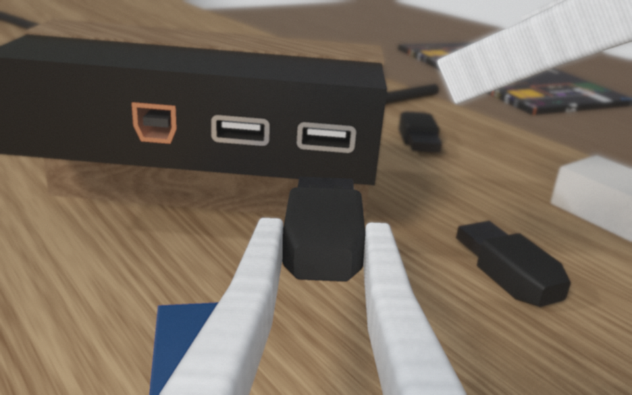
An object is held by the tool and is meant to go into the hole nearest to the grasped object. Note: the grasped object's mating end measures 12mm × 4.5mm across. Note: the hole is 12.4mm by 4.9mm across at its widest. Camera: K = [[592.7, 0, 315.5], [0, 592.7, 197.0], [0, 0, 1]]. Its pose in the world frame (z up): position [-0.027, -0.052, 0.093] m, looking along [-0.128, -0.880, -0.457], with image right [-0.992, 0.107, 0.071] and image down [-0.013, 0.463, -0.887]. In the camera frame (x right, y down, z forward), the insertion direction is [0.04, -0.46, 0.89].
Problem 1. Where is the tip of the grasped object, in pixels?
[325, 186]
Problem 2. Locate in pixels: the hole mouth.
[326, 137]
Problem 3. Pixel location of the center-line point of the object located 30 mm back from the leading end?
[323, 251]
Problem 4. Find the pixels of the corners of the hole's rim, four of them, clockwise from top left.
[302, 126], [351, 130], [349, 148], [301, 144]
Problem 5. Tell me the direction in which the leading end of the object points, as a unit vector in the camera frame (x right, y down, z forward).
[0.03, -0.39, 0.92]
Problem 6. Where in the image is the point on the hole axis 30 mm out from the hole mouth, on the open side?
[322, 190]
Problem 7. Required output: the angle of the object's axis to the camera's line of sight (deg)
22°
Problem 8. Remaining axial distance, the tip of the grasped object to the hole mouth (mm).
22.9 mm
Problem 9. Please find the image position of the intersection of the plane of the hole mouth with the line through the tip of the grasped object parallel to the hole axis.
[328, 147]
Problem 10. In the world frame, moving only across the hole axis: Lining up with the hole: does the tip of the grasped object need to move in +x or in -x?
+x
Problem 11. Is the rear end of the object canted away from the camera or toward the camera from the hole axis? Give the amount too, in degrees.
toward, 4°
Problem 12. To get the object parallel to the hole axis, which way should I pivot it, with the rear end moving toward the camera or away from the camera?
away
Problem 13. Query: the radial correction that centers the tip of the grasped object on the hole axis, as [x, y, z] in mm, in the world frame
[0.8, -0.1, 2.6]
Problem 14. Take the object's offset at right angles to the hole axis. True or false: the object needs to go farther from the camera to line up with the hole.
False
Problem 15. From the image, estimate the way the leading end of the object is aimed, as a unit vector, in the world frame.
[-0.14, -0.99, -0.07]
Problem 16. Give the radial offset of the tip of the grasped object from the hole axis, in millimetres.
2.7 mm
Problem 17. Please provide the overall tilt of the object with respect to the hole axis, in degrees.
4°
